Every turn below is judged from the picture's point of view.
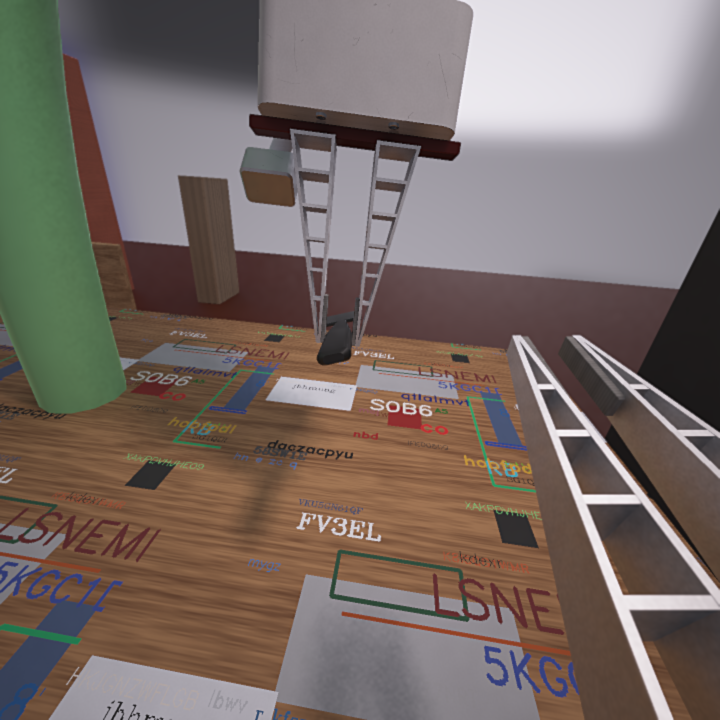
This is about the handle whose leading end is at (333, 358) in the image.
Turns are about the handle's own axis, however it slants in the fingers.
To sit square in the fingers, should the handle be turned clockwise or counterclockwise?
clockwise

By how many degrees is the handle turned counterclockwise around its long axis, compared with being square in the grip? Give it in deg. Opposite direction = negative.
18
